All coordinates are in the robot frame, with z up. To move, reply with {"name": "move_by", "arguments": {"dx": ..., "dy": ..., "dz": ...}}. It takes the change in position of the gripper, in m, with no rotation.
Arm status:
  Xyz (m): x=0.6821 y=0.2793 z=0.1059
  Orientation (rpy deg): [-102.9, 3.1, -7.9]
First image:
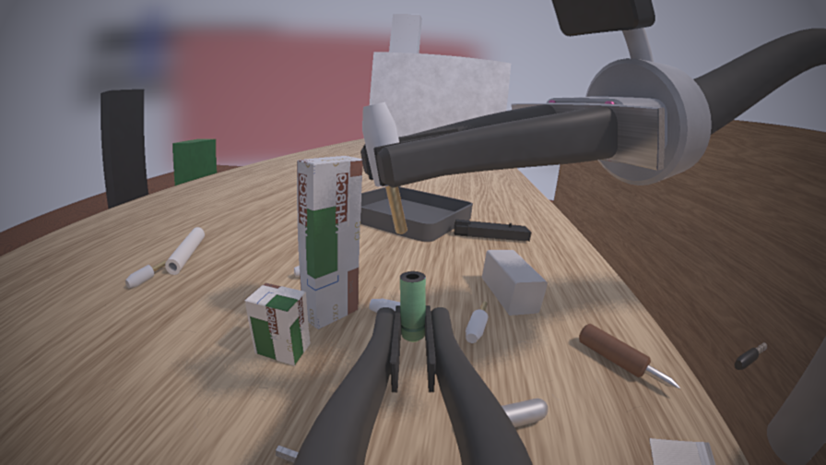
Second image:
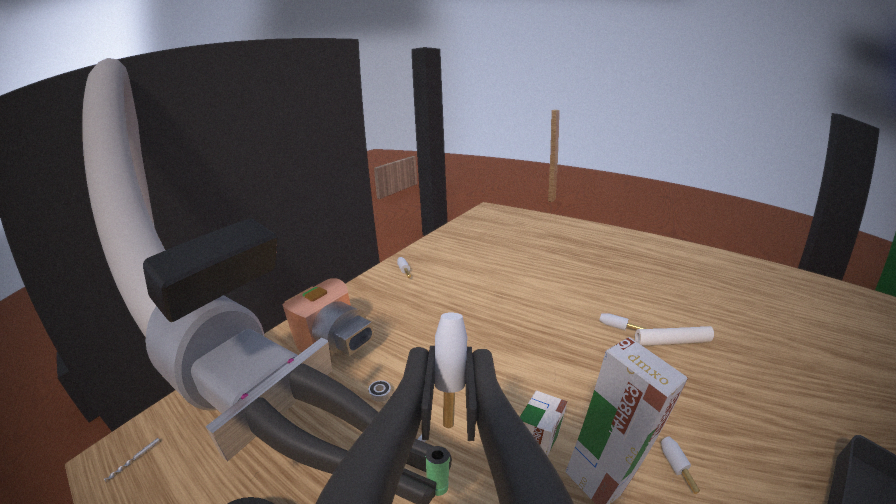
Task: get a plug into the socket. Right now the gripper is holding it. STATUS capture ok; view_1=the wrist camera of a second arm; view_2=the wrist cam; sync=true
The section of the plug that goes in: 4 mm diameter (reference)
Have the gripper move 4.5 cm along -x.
{"name": "move_by", "arguments": {"dx": -0.0450, "dy": 0.0000, "dz": 0.0000}}
